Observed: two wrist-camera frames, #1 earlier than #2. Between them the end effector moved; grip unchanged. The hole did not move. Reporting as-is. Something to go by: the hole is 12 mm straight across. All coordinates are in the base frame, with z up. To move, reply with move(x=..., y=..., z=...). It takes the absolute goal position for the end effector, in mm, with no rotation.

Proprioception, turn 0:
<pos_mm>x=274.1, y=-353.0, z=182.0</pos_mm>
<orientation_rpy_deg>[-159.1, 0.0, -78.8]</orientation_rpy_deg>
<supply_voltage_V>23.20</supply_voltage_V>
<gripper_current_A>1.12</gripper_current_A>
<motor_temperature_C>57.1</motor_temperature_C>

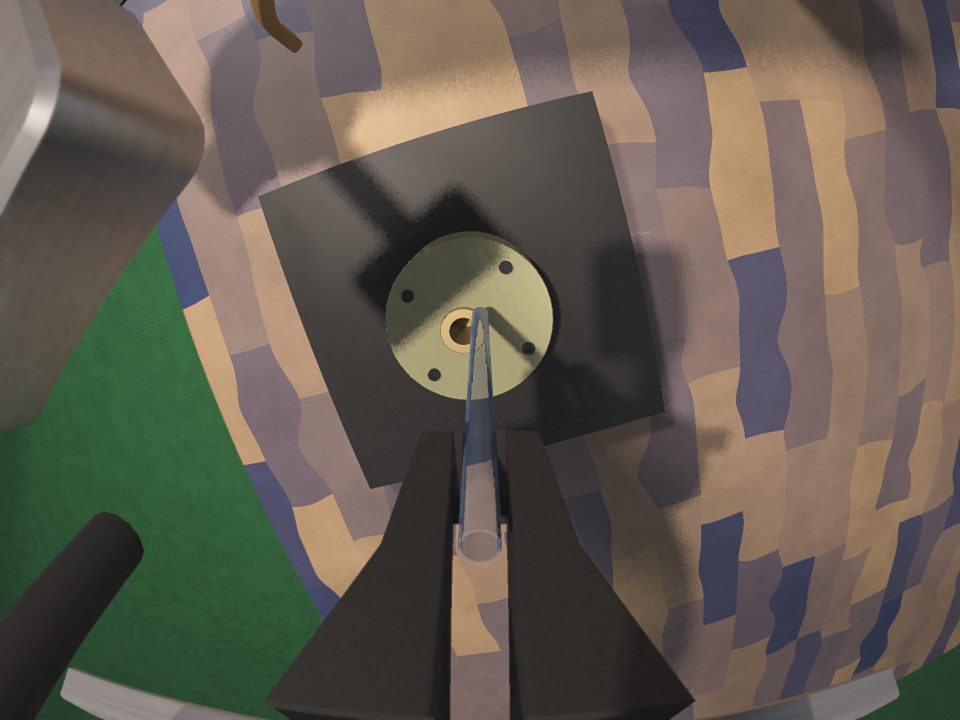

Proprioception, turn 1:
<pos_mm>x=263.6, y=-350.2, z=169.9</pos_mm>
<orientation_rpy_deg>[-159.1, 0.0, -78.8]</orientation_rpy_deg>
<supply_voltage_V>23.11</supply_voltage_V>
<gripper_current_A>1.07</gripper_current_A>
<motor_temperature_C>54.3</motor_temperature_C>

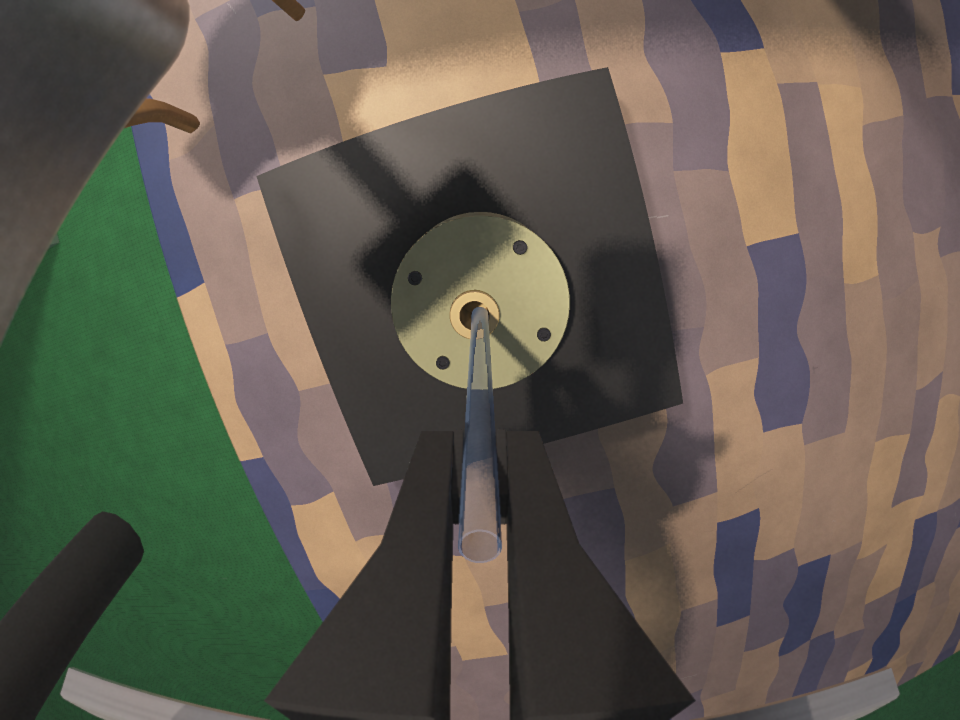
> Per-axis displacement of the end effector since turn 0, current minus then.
x=-10.5, y=2.8, z=-12.1
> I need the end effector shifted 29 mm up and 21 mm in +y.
move(x=263.6, y=-329.2, z=198.9)
